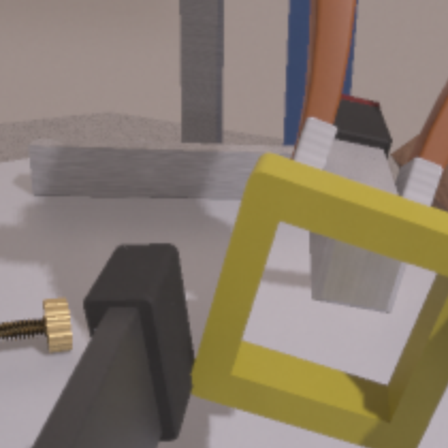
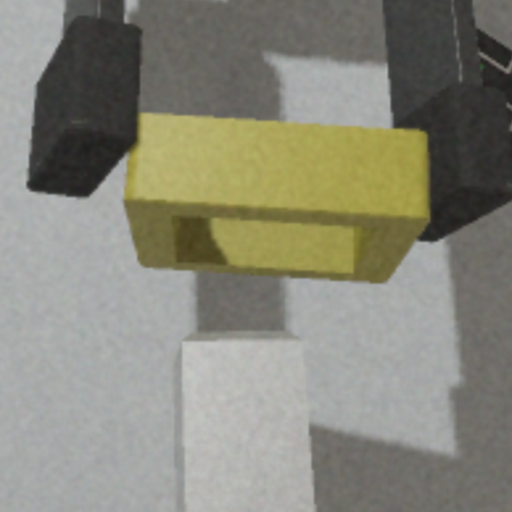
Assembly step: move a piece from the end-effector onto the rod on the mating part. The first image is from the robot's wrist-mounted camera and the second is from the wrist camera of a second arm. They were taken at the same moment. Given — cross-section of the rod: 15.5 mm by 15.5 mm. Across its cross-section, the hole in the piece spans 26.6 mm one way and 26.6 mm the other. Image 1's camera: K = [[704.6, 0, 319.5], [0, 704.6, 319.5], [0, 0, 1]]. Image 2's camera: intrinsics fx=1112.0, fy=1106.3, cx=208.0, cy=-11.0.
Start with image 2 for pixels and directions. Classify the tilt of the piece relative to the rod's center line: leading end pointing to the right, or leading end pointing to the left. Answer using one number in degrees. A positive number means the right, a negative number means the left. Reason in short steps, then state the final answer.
Leading end at (268, 246)
10 mm back along its center line: (271, 177)
If it were straight, that would be at (264, 178)
The difference has a component of 7.3 px to the right
At about 6.97 px/mm, that's 7.3 / 6.97 = 1.0 mm
Its back end leans asin(1.0 / 10) = 6° that way, so its leading end points to the left
Answer: -6
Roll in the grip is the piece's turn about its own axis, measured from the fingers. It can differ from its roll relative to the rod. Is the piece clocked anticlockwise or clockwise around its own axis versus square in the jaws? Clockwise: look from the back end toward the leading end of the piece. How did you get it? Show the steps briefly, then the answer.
Across its leading end, its midline runs from (131, 237) to (407, 255)
Square in the fingers, that would run from (137, 226) to (391, 265)
So it's rolled about 20° clockwise
Answer: clockwise
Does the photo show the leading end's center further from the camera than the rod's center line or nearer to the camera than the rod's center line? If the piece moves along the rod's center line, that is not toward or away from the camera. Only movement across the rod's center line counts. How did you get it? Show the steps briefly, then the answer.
Image 2: leading end at (268, 246), rod at (234, 342)
Image 1: leading end at (340, 296), rod at (362, 275)
Let g be the gap along the axis, d the offset away from image 2's camera, and s the offset to the right in image 2
s ≈ 5.4 mm
In image 2 it looks 12.5 mm out along the axis: 0.98 g - 0.21 d = 12.5
In image 1 it looks 2.9 mm out along the axis: 0.48 g + 0.75 d - 0.46 s = 2.9
Solving: g = 12.6 mm, d = -0.9 mm
Answer: nearer
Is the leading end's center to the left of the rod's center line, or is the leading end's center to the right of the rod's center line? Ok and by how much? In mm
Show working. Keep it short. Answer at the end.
Leading end at (268, 246), rod at (234, 342)
Gap along the axis ≈ 12.6 mm
Pushed straight on, it lands at (274, 338)
Its miss has a component of 40.6 px to the right
Scale that way ≈ 7.47 px/mm
Offset = 40.6 / 7.47 = 5.4 mm
Answer: 5.4 mm right
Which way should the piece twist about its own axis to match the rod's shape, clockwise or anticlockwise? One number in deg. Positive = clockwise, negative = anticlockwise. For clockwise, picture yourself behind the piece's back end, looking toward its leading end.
-6
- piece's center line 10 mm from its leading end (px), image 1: (338, 324)
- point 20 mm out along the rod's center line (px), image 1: (372, 334)
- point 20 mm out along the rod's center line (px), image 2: (227, 199)
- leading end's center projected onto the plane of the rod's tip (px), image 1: (336, 262)
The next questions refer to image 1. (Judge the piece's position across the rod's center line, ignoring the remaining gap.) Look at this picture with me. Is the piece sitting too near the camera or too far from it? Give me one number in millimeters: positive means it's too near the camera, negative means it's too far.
+3.4 mm
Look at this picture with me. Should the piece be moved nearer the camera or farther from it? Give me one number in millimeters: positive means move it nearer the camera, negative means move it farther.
-3.4 mm
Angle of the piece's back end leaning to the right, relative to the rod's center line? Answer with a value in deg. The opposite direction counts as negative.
-4
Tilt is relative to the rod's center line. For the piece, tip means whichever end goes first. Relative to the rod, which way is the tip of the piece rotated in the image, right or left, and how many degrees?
Right, 4 degrees
